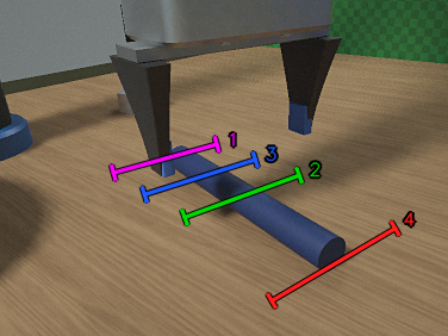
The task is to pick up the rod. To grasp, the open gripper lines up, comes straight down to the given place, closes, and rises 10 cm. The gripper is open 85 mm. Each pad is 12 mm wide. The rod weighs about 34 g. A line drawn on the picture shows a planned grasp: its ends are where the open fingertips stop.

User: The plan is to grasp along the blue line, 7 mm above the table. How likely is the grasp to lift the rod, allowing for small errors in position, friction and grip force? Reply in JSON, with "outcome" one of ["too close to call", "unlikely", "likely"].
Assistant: {"outcome": "likely"}
